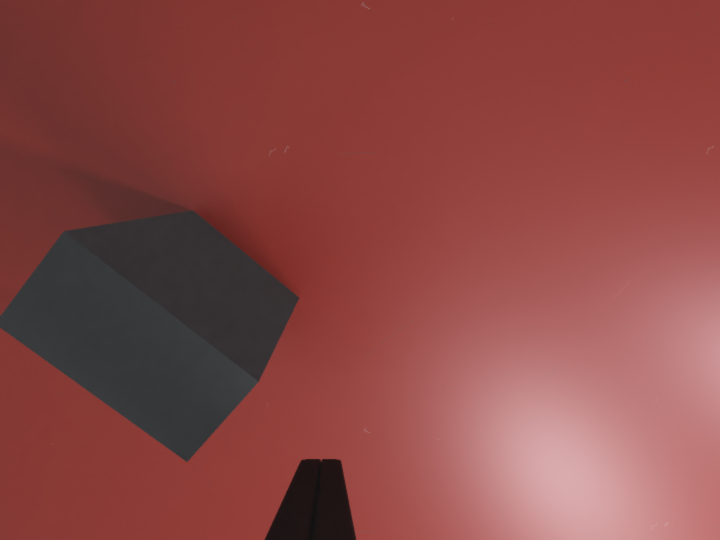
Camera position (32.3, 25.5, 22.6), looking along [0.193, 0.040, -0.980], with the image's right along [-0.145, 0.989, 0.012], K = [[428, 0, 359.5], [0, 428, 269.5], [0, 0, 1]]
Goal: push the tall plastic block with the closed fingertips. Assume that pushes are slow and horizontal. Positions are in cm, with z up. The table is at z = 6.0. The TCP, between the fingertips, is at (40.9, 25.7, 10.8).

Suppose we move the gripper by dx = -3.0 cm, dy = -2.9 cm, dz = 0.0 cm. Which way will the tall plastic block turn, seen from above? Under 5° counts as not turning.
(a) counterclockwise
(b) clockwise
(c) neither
c

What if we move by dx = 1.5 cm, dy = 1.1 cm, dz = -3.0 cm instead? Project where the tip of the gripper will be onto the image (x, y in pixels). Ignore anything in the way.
(349, 453)

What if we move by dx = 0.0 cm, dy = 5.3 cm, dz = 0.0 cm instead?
(489, 486)

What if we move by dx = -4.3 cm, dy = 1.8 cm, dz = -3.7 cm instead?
(390, 306)

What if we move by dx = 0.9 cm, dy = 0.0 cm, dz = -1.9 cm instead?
(322, 453)

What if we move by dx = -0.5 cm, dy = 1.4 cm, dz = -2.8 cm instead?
(367, 409)

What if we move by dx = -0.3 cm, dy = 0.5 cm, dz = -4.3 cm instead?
(341, 392)

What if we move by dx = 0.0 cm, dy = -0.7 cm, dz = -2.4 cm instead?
(307, 421)
